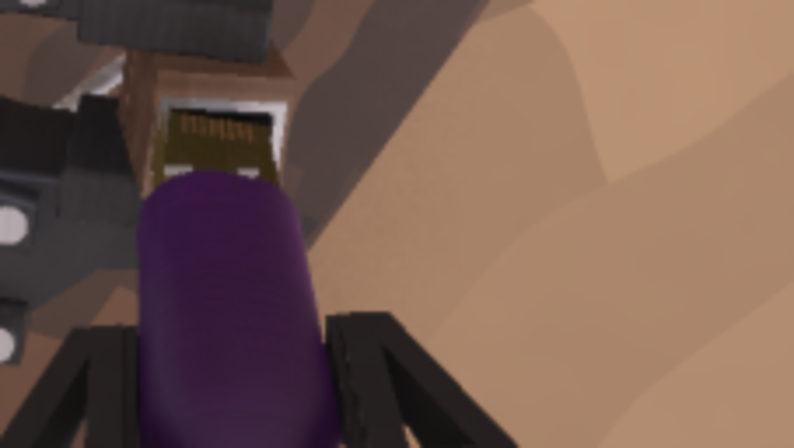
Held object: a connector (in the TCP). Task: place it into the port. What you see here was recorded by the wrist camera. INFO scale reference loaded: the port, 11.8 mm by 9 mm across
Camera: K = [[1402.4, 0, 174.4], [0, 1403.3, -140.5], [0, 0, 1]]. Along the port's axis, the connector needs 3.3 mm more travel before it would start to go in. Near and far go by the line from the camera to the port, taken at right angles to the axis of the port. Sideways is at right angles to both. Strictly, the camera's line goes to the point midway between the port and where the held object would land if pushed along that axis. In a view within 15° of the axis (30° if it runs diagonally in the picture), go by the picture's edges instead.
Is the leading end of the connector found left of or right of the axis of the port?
left
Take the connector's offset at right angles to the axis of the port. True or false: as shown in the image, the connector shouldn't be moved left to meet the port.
True
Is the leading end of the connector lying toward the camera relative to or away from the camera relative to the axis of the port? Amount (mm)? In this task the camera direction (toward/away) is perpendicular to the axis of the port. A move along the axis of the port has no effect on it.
2 mm toward
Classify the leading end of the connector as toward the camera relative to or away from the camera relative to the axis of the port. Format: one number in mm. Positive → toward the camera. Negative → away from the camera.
2
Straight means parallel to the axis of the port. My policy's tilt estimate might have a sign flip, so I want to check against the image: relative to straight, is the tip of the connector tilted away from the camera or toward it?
The tip is tilted toward the camera.
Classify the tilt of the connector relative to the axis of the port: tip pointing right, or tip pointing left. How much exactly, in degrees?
9° right
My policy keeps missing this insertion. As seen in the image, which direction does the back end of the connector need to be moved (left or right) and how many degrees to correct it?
Right, 9 degrees
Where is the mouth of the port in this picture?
(219, 139)
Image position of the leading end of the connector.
(209, 144)
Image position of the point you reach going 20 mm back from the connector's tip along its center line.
(221, 256)
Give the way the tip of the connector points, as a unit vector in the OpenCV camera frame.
[-0.03, -0.33, 0.94]
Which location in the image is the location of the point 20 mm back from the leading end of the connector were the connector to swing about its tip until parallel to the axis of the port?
(248, 234)
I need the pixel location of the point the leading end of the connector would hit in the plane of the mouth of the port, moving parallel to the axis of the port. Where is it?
(204, 131)
